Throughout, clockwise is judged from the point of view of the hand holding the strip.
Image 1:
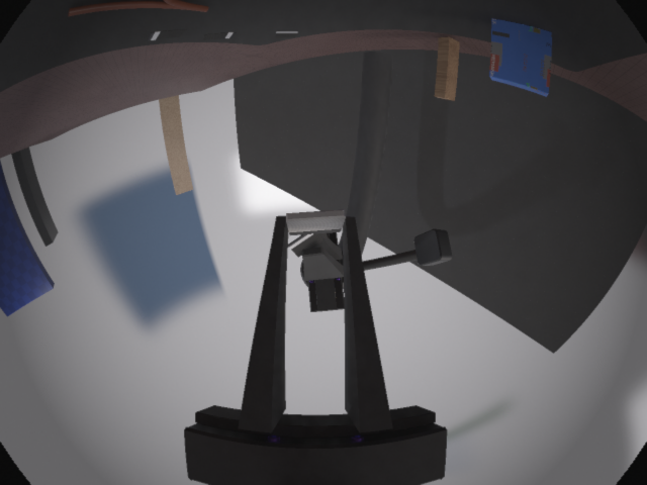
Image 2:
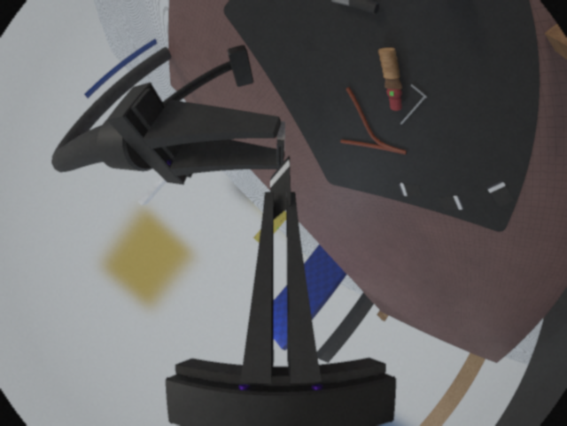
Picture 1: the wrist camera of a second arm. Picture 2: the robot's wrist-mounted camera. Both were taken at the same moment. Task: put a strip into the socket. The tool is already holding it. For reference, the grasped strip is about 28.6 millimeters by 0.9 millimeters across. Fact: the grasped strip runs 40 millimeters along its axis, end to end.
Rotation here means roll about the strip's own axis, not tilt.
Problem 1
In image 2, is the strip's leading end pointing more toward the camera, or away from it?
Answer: Away
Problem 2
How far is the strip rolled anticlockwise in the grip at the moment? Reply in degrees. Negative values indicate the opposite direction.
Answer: -29
